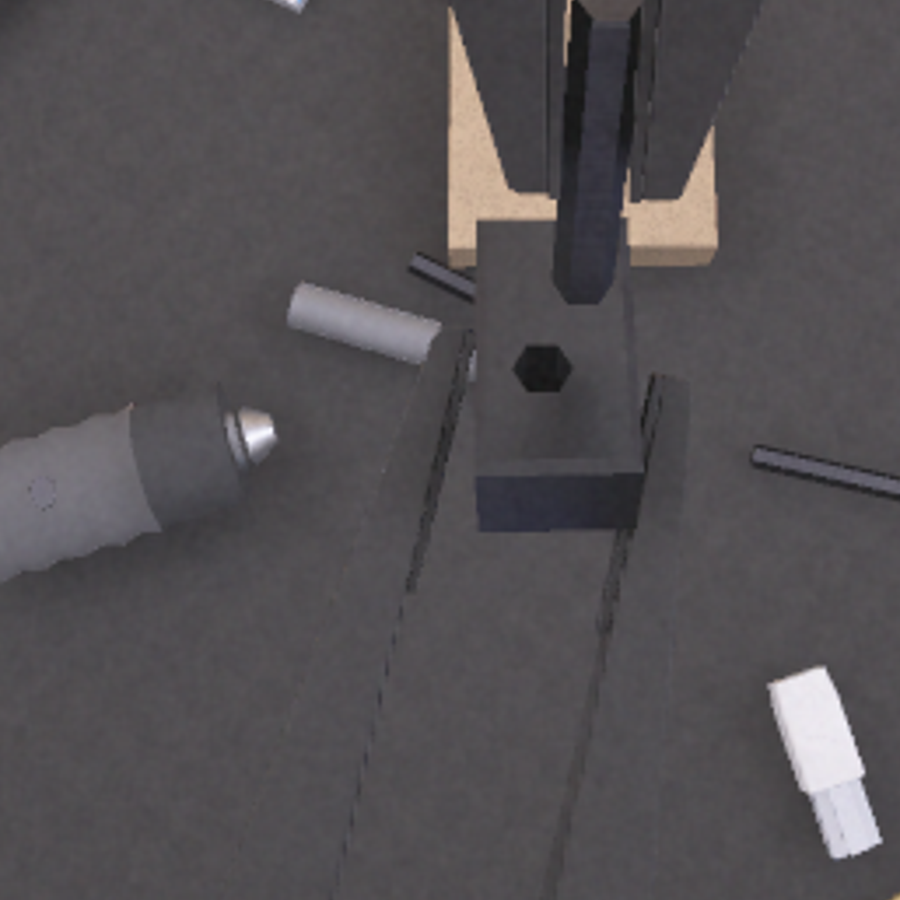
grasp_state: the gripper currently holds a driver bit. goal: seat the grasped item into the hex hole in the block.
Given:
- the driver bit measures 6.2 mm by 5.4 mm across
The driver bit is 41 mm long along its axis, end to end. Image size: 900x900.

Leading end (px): [582, 283]
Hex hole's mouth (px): [542, 368]
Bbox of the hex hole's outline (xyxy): [513, 344, 571, 392]
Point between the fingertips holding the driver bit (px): [595, 177]
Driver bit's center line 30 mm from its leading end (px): [601, 90]
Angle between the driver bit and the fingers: 3 degrees
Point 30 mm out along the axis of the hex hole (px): [543, 210]
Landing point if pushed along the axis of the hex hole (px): [579, 340]
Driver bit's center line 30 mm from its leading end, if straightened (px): [590, 101]
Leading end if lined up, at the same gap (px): [542, 312]

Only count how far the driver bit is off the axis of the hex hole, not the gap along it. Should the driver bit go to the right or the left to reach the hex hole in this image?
The left

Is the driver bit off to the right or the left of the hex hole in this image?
The right

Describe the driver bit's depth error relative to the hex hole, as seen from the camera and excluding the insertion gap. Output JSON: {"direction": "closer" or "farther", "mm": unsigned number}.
{"direction": "farther", "mm": 3}

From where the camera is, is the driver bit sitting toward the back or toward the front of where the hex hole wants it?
back

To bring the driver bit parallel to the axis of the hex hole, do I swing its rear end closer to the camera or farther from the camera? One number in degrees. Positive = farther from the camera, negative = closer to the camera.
-2

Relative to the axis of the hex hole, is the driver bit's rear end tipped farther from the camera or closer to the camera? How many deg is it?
Farther, 2 degrees
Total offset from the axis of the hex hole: 5 mm
